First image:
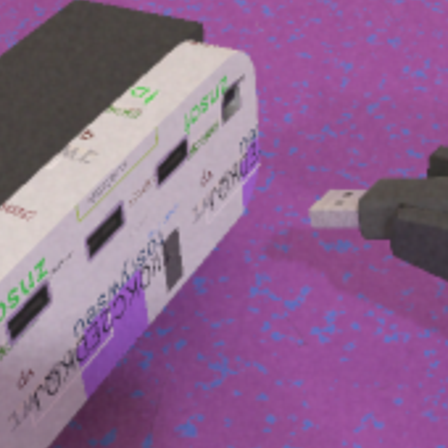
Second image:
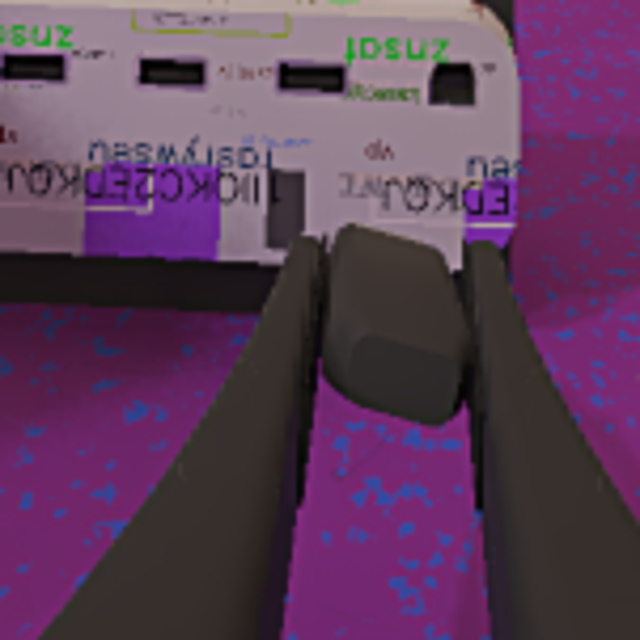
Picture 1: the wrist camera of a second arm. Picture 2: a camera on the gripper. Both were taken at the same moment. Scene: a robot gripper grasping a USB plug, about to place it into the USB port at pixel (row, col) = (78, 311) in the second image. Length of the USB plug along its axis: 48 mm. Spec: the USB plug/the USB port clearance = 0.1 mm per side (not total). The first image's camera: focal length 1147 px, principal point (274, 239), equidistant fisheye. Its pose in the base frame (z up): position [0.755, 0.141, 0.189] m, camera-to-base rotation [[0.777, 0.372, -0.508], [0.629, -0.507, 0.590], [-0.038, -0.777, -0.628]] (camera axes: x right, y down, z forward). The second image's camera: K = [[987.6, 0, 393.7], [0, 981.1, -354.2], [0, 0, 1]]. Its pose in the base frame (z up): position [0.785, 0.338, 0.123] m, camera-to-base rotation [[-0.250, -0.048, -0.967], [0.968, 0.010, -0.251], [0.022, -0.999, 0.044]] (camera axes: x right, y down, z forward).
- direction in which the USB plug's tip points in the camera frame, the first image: [-0.89, -0.01, 0.45]
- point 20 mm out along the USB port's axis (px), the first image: (256, 184)
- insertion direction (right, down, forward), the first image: [-0.89, -0.26, 0.37]

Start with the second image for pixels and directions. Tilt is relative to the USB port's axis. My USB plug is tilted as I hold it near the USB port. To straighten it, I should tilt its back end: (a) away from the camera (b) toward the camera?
a

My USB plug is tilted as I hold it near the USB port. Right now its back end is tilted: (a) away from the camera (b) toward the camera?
b
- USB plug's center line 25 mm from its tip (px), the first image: (429, 208)
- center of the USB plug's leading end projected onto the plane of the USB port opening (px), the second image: (389, 160)
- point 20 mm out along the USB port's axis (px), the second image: (296, 126)

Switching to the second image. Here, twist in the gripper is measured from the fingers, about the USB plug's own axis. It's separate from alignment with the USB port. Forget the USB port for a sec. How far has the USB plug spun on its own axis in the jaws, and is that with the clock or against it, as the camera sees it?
14 degrees with the clock

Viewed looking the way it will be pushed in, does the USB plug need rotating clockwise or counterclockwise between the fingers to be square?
counterclockwise
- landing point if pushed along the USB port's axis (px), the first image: (210, 178)
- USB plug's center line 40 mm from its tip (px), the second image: (397, 349)
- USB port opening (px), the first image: (172, 161)
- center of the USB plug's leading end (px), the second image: (381, 244)

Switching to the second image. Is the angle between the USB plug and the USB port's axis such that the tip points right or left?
left

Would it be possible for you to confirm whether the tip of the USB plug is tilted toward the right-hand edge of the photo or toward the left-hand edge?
It is tilted toward the left-hand edge.
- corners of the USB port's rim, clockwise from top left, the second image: (278, 63), (345, 66), (344, 92), (278, 89)

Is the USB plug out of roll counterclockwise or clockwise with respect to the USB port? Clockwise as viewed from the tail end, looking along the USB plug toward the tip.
clockwise

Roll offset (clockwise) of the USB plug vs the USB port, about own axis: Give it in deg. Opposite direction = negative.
14

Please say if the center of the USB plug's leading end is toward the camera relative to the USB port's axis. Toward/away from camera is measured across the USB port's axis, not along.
no

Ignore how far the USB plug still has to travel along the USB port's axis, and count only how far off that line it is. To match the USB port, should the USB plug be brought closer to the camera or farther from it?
Closer
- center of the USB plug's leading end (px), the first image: (320, 208)
